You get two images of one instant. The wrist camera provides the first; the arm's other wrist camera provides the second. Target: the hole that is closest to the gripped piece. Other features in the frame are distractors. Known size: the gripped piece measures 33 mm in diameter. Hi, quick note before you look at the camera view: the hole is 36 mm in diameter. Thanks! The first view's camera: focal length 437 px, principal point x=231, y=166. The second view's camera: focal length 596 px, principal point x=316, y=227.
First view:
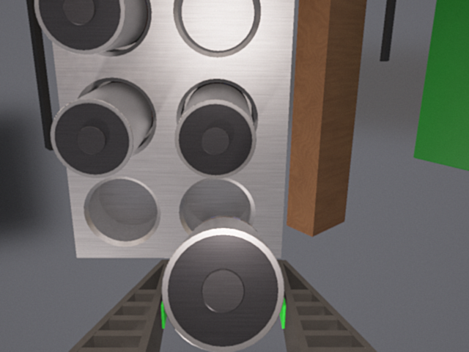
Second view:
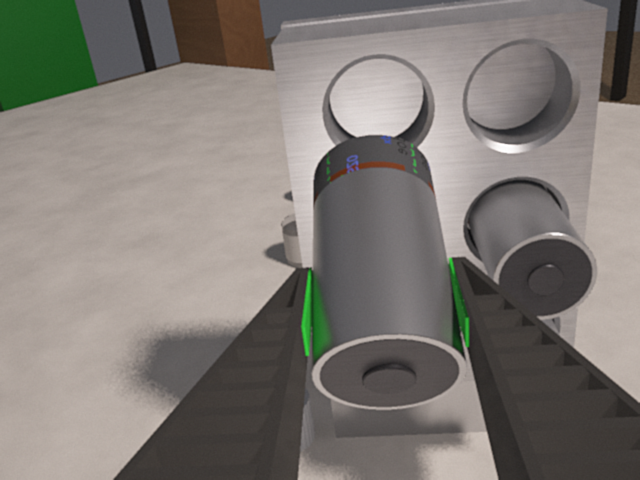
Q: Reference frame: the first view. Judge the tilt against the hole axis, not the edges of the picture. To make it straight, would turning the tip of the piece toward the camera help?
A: Yes
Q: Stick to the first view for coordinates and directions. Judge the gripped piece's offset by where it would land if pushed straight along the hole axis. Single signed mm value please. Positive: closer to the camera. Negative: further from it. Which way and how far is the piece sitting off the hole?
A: 4.5
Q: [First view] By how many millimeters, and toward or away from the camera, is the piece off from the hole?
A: 4.5 mm toward the camera.
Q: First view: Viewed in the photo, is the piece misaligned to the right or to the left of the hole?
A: Right
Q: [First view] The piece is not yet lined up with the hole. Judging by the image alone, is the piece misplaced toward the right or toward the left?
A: Toward the right
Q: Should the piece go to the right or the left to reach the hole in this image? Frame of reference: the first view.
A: The left
